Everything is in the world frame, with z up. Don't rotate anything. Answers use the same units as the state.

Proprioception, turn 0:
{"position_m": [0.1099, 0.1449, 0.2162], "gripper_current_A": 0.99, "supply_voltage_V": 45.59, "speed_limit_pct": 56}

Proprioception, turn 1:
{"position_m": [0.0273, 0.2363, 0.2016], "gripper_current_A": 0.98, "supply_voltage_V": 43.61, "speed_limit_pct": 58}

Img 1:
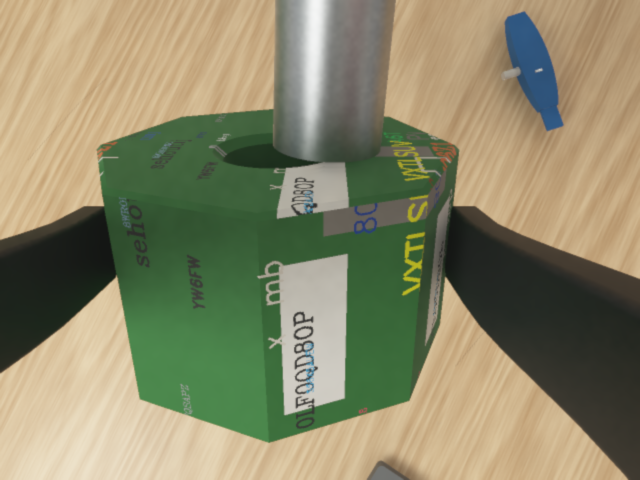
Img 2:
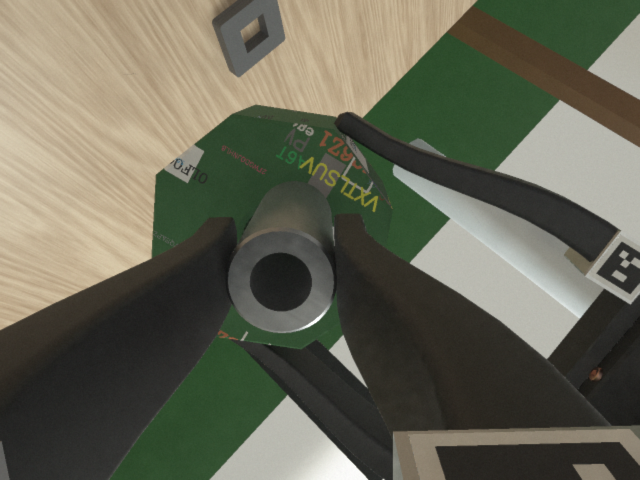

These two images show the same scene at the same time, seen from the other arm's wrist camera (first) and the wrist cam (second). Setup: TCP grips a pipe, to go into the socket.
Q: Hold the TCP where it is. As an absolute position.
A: [0.0273, 0.2363, 0.2016]
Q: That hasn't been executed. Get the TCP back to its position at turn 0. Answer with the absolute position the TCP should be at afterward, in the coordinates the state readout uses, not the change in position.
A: [0.1099, 0.1449, 0.2162]
